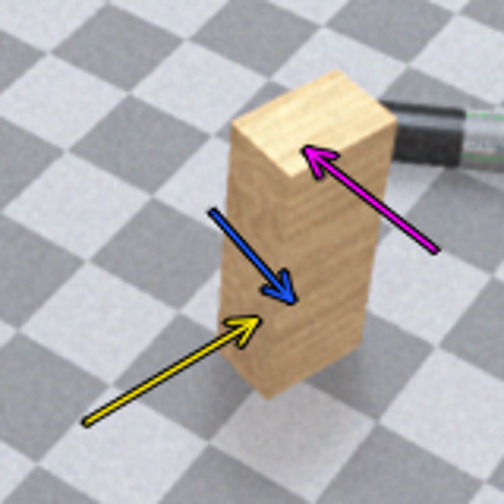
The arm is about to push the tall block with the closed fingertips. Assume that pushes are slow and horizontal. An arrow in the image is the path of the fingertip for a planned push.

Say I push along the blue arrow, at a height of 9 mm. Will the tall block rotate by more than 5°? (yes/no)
yes
